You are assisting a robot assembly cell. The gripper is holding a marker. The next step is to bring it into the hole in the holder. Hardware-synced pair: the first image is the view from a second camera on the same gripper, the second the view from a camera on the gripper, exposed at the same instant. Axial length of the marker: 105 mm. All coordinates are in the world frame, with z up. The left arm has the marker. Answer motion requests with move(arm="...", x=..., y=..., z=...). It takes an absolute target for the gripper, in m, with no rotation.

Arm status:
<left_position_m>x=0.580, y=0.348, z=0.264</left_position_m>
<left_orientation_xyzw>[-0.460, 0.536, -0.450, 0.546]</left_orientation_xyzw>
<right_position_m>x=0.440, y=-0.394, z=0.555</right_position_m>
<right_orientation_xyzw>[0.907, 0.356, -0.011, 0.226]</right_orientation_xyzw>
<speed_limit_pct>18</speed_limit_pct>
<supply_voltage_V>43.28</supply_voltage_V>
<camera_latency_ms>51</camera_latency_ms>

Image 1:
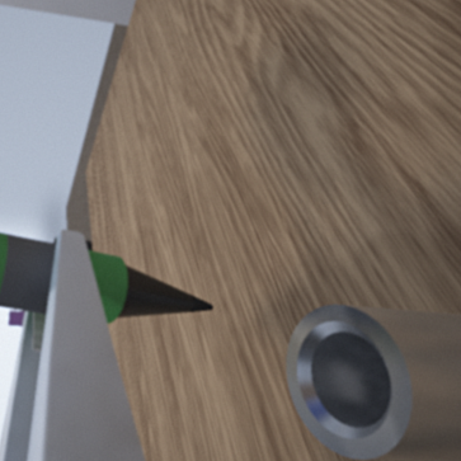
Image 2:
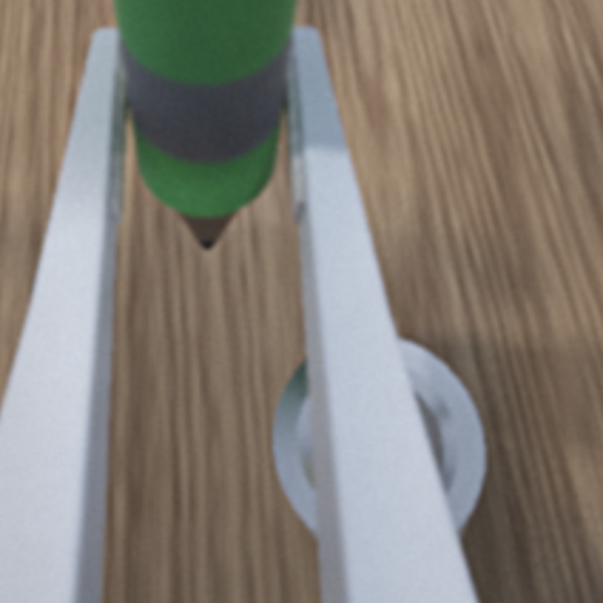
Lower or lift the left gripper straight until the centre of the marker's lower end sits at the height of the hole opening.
move(arm="left", x=0.580, y=0.348, z=0.255)
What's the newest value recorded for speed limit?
18%
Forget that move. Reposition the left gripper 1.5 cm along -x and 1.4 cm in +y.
move(arm="left", x=0.565, y=0.362, z=0.264)
